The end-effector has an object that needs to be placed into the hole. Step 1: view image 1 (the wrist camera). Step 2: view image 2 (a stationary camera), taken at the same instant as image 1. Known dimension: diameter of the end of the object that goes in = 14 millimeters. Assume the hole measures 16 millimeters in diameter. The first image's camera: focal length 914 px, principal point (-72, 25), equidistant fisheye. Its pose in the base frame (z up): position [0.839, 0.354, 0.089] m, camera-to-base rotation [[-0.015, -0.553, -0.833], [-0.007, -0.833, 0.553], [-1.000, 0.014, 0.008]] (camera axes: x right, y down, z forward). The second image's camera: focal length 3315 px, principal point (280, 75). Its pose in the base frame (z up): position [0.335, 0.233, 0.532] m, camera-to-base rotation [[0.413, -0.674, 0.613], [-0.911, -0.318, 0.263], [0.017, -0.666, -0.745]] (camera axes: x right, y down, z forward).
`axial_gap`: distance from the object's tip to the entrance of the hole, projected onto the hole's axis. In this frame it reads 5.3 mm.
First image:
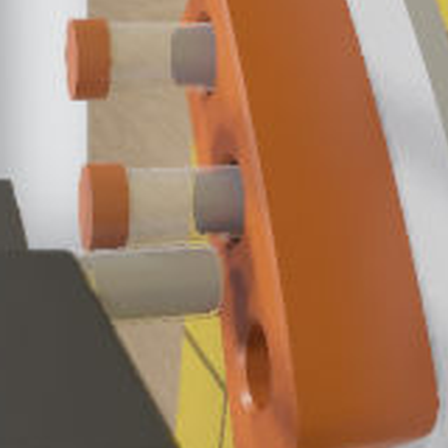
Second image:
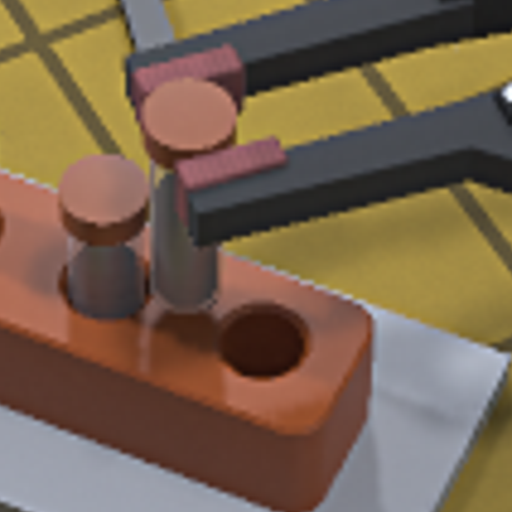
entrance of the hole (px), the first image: (252, 367)
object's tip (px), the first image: (216, 279)
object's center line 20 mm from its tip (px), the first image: (109, 288)
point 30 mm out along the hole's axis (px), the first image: (87, 380)
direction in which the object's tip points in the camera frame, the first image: [1.00, -0.03, 0.00]
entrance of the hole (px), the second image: (262, 340)
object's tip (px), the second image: (185, 287)
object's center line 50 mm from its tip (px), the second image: (189, 115)
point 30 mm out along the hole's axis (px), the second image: (264, 240)
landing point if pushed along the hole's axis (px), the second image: (185, 305)
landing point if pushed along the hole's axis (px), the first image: (243, 277)

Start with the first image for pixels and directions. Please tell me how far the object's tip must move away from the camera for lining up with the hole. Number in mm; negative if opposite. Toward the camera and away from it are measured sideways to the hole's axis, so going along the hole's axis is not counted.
-2.5

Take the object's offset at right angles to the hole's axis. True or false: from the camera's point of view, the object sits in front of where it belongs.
False
